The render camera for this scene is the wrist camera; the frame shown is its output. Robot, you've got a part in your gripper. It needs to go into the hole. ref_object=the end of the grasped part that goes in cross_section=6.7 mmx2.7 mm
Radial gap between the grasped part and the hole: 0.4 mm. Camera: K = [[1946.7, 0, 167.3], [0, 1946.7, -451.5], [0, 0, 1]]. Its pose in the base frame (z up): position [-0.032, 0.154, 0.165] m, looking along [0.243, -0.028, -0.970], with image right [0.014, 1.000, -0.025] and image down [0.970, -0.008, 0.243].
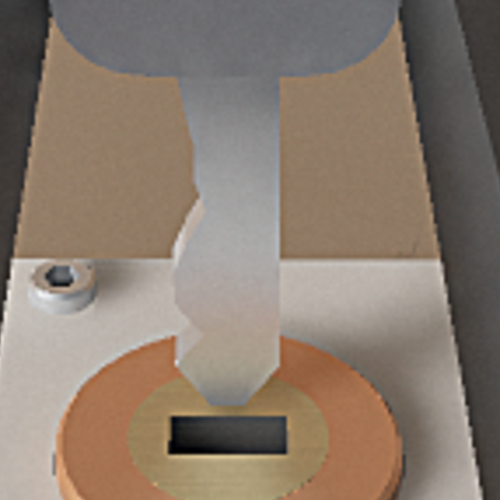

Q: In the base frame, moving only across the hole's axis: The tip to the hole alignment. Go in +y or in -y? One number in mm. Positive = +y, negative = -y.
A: 0

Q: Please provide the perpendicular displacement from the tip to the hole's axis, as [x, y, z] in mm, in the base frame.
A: [0.0, 0.1, 2.8]

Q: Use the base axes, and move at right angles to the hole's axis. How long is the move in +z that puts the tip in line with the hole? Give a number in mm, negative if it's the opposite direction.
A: 3

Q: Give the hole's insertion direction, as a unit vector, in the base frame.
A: [1.00, 0.00, 0.00]

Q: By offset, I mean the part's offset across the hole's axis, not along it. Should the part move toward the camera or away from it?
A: toward

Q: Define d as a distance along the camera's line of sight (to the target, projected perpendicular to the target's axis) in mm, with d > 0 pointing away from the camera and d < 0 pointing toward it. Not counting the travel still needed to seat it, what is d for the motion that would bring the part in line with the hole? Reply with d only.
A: -3

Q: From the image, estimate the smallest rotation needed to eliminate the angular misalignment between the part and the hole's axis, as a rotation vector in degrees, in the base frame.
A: [0, -1, 0]
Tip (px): [227, 391]
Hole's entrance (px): [228, 435]
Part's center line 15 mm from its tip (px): [225, 185]
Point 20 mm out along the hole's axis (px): [226, 150]
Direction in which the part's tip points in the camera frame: [0.01, 0.96, 0.26]
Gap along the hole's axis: 1 mm
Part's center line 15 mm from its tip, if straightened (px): [225, 182]
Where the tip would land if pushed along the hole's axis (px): [227, 405]
